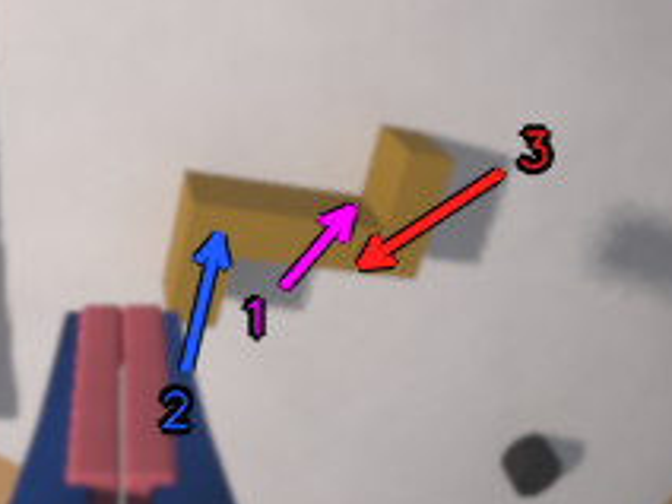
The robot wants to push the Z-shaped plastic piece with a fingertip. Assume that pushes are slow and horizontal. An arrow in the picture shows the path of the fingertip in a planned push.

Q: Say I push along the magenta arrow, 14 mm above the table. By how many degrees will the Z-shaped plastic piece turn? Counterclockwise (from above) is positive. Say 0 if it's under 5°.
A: 10
